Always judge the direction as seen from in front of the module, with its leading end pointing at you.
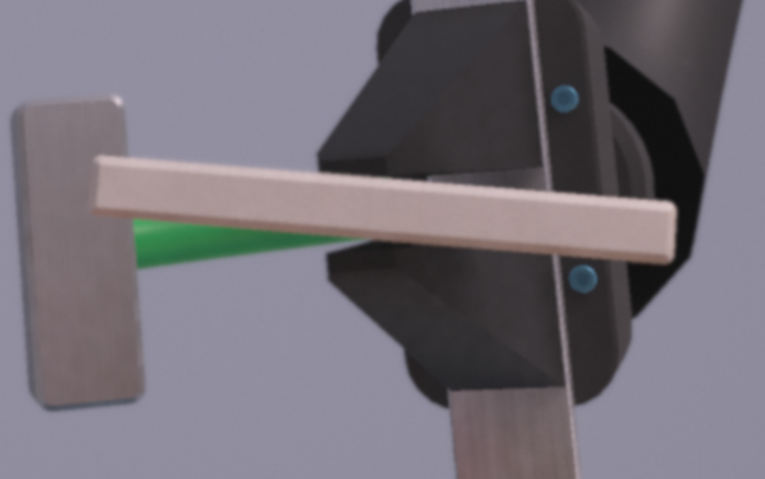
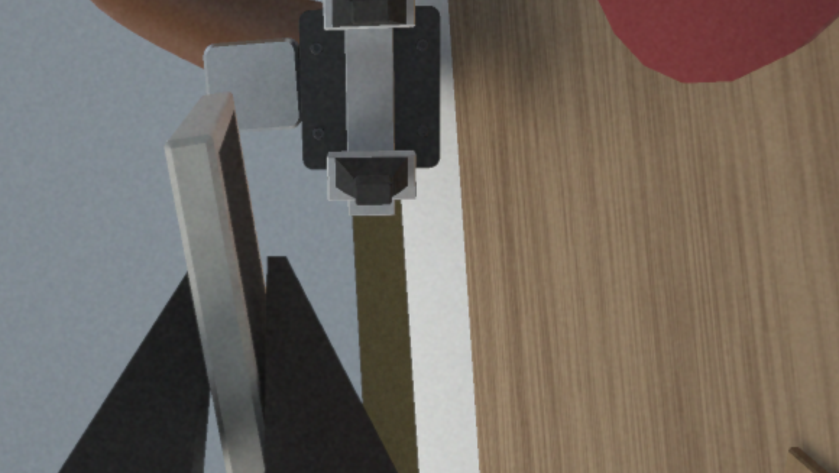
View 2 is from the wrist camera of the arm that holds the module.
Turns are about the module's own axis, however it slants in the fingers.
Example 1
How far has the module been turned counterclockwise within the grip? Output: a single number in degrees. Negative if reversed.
-9
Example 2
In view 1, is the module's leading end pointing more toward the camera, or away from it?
Toward
